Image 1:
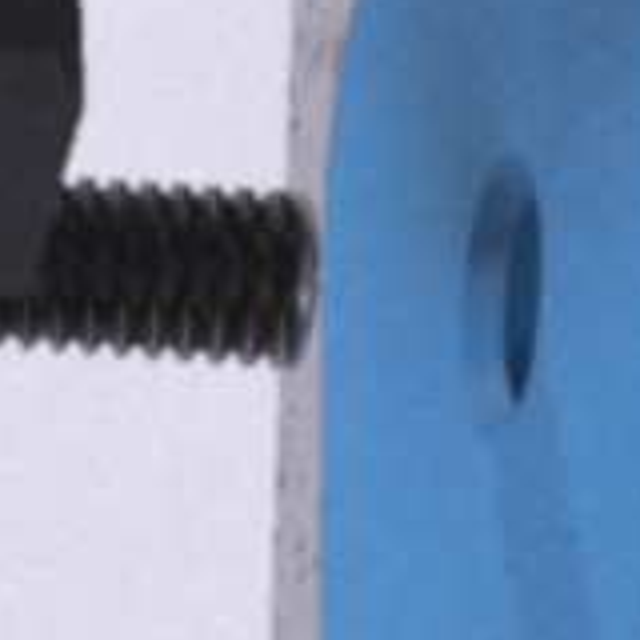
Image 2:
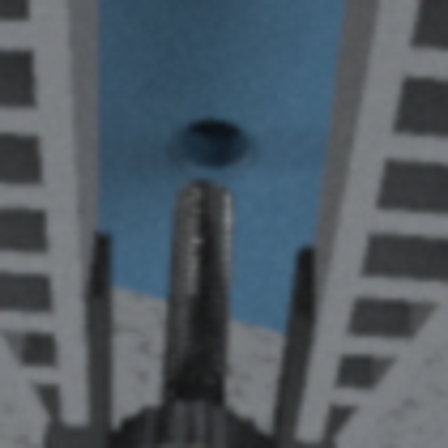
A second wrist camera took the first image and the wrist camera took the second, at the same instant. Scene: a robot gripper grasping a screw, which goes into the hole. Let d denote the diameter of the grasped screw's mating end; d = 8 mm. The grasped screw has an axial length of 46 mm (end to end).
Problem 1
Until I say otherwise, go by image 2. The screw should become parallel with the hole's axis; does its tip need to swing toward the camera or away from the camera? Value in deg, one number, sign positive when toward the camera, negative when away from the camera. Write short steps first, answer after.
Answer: Tip at (204, 198)
30 mm back along its center line: (194, 382)
If it were straight, that would be at (192, 382)
The difference has a component of 0.2 px away from the camera
At about 5.1 px/mm, that's 0.2 / 5.1 = 0.0 mm
Its tail end leans asin(0.0 / 30) = 0° that way
So: 0
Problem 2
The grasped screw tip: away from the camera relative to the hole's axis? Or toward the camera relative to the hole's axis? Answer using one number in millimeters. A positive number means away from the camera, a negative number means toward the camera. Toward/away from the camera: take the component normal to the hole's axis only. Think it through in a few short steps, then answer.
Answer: Image 2: tip at (204, 198), hole at (212, 151)
Image 1: tip at (299, 281), hole at (499, 297)
Let g be the gap along the axis, d the offset away from image 2's camera, and s the offset to the right in image 2
s ≈ -0.7 mm
In image 2 it looks 6.3 mm out along the axis: 0.7 g + 0.72 d = 6.3
In image 1 it looks 8.1 mm out along the axis: 0.97 g + 0.21 d - 0.15 s = 8.1
Solving: g = 8.0 mm, d = 0.9 mm
So: 0.9
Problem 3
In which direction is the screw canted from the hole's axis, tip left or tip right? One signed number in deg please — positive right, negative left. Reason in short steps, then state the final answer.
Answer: Tip at (204, 198)
30 mm back along its center line: (194, 382)
If it were straight, that would be at (192, 382)
The difference has a component of 1.7 px right
At about 8.48 px/mm, that's 1.7 / 8.48 = 0.2 mm
Its tail end leans asin(0.2 / 30) = 0° that way
So: 0
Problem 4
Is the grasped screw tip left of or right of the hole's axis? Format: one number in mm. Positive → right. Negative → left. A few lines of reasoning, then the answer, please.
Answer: Tip at (204, 198), hole at (212, 151)
Gap along the axis ≈ 8.1 mm
Pushed straight in, it lands at (207, 155)
Its miss has a component of 5.2 px left
Scale that way ≈ 7.48 px/mm
Offset = 5.2 / 7.48 = 0.7 mm
So: -0.7
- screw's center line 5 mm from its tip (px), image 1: (179, 272)
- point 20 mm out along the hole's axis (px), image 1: (18, 260)
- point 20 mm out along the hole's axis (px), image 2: (206, 262)
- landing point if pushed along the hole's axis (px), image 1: (492, 296)
